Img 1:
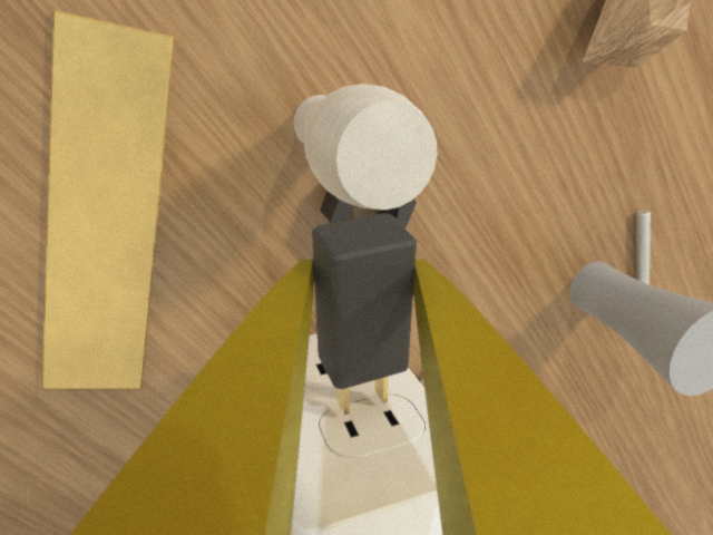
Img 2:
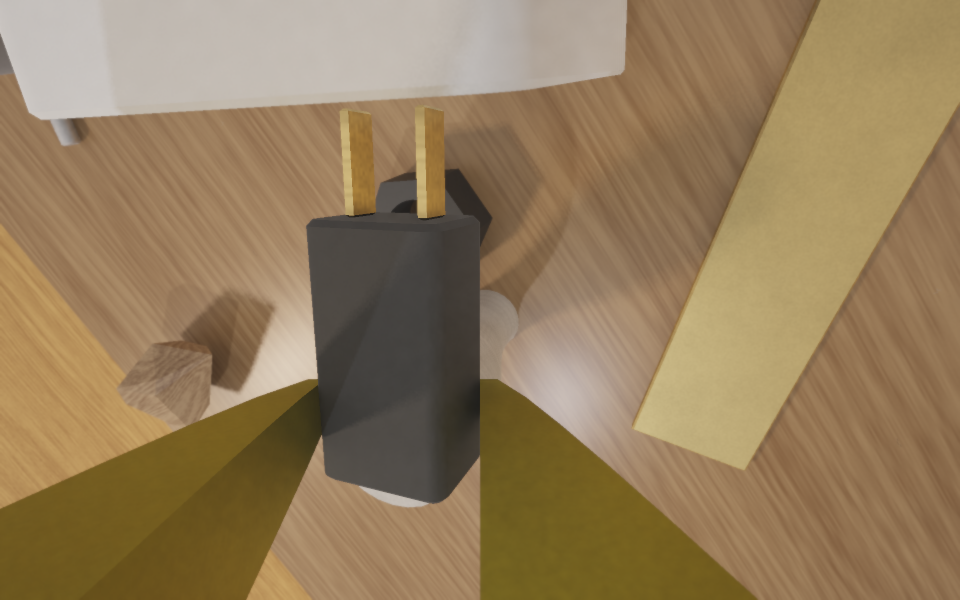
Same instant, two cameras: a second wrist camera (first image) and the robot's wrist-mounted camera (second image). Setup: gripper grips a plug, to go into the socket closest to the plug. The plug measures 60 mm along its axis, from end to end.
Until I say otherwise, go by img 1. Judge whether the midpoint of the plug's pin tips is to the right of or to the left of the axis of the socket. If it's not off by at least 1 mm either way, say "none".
left
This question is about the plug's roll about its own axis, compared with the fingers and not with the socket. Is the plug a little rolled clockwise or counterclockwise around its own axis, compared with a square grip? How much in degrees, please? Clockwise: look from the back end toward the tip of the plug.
counterclockwise, 22 degrees
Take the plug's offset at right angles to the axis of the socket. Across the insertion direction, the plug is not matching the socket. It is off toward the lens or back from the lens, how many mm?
Back from the lens, 7.4 mm.
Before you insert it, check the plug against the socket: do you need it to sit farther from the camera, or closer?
Closer
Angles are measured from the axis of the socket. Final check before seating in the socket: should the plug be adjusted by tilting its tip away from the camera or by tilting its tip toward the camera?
It should be adjusted by tilting its tip 9° toward the camera.
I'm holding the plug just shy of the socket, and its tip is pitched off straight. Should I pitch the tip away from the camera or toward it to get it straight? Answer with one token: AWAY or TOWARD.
TOWARD
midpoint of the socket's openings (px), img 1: (371, 423)
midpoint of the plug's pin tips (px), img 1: (362, 402)
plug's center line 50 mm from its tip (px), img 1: (363, 265)
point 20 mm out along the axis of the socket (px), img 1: (367, 367)
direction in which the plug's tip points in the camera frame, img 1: [0.00, 0.85, 0.53]
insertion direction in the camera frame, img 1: [0.06, 0.92, 0.40]
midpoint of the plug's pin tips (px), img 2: (391, 108)
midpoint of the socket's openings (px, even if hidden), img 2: (362, 94)
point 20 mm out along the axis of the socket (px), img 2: (382, 237)
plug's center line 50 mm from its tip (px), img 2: (403, 415)
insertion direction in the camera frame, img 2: [-0.06, -0.92, -0.38]
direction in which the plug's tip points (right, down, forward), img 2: [0.00, -0.97, -0.24]
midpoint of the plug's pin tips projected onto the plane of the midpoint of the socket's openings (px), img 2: (389, 92)
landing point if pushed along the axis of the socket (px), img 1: (362, 408)
